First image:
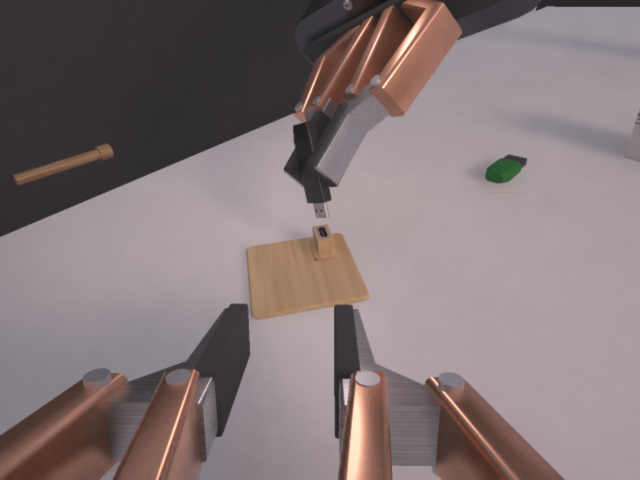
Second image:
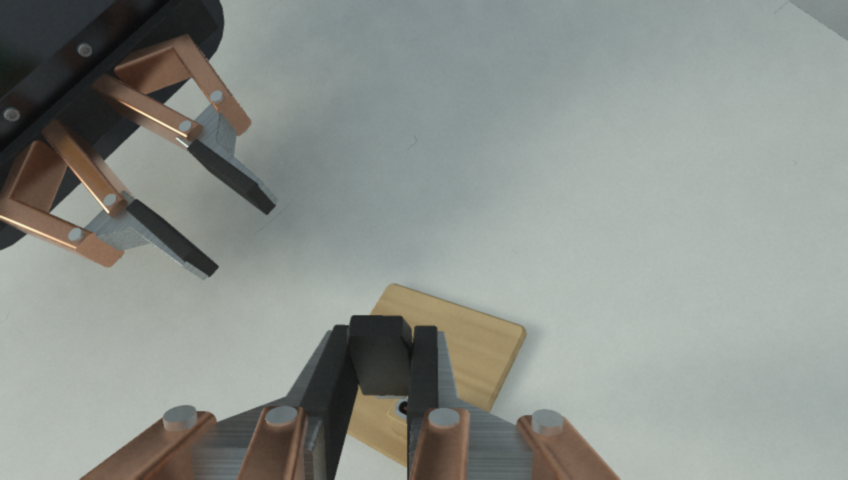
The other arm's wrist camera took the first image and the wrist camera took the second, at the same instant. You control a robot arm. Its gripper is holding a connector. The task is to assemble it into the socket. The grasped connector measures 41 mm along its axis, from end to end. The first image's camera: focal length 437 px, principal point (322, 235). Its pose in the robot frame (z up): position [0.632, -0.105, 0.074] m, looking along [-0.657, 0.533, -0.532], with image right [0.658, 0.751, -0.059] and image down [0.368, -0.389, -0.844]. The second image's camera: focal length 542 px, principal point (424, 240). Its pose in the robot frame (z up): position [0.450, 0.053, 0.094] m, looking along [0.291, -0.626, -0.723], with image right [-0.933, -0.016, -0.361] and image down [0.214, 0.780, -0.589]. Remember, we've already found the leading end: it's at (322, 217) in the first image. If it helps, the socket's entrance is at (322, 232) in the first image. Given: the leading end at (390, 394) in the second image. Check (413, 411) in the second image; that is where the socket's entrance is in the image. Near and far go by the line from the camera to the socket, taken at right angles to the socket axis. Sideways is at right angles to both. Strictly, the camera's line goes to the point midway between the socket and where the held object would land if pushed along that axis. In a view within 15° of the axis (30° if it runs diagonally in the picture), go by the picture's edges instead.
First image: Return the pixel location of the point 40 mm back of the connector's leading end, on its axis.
(303, 125)
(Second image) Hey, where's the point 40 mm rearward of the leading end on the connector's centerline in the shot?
(376, 327)
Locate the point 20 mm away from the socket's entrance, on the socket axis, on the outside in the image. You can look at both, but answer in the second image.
(379, 379)
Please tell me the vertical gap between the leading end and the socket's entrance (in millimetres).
9.0 mm
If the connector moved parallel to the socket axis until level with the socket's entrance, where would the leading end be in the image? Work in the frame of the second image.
(405, 407)
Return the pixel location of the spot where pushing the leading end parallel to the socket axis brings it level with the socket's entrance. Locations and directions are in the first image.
(323, 235)
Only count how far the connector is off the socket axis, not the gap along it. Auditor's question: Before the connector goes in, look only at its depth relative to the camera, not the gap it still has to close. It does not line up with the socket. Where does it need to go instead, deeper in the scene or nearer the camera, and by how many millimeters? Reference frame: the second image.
Nearer the camera, 2.5 mm
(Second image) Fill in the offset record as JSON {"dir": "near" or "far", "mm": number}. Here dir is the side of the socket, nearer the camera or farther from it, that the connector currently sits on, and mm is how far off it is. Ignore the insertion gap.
{"dir": "far", "mm": 2.5}
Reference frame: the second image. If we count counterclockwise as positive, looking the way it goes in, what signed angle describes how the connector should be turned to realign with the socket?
-29°
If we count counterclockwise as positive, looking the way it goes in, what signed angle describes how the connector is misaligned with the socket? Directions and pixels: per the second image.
29°
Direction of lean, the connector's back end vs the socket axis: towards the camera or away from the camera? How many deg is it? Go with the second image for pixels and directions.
Towards, 19 deg
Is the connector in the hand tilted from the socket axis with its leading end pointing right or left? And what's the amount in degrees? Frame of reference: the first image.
Right, 8 deg
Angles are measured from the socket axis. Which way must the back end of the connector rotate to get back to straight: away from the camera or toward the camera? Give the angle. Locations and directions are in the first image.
Toward the camera, 20°
